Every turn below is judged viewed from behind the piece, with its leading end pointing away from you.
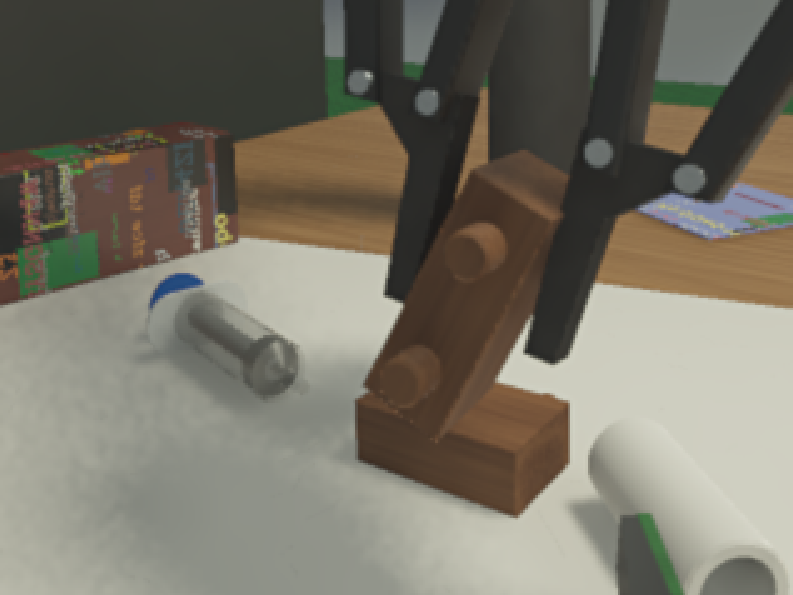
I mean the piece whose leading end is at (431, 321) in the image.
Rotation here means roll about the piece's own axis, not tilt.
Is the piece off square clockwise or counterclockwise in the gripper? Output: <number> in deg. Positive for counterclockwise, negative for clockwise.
15
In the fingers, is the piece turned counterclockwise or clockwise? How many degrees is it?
15° counterclockwise
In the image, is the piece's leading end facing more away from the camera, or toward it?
Toward
